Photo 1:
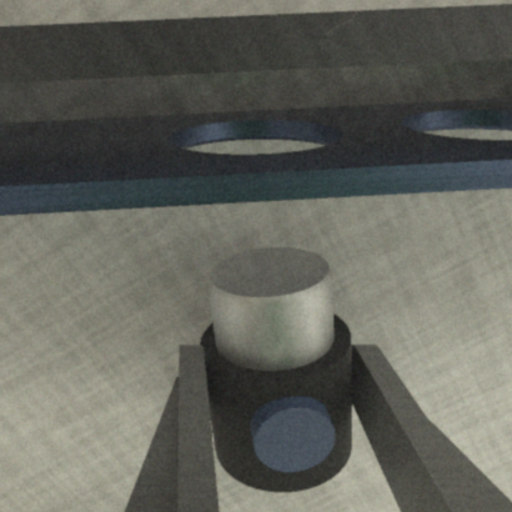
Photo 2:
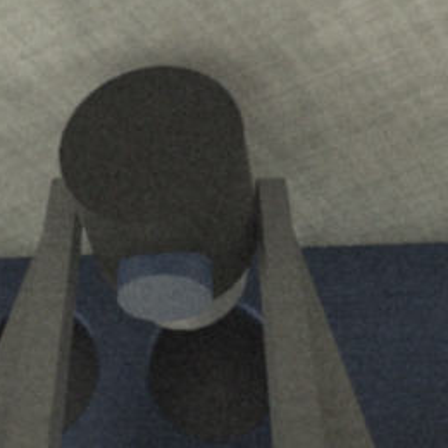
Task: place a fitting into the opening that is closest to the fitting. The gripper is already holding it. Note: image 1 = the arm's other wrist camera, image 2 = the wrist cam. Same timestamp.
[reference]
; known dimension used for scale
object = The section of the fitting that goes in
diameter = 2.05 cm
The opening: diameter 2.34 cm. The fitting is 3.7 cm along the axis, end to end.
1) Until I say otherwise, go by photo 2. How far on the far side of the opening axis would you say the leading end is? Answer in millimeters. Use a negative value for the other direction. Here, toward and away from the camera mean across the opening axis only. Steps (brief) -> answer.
Photo 2: leading end at [187, 270], opening at [213, 364]
Photo 1: leading end at [268, 270], opening at [254, 157]
Let g be the gap along the axis, d the offset away from photo 2's camera, and s the offset to the right in photo 2
s ≈ -2.7 mm
In photo 2 it looks 14.1 mm out along the axis: 0.38 g + 0.92 d + 0.02 s = 14.1
In photo 1 it looks 18.1 mm out along the axis: 0.98 g - 0.22 d + 0.01 s = 18.1
Solving: g = 20.1 mm, d = 7.1 mm
Final answer: 7.1
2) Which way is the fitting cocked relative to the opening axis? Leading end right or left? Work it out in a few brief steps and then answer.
Leading end at [187, 270]
30 mm back along its center line: [158, 164]
If it were straight, that would be at [175, 163]
The difference has a component of 17.0 px left
At about 6.9 px/mm, that's 17.0 / 6.9 = 2.5 mm
Its tail end leans asin(2.5 / 30) = 5° that way, so its leading end points right
Final answer: Right
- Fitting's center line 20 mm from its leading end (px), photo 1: [276, 370]
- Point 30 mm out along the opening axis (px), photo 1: [254, 343]
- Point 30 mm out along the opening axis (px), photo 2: [205, 278]
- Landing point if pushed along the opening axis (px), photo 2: [194, 325]
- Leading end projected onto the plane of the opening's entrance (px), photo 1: [270, 146]
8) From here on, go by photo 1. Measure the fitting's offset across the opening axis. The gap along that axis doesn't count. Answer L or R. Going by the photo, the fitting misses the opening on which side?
R
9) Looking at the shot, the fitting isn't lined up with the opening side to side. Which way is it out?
Right
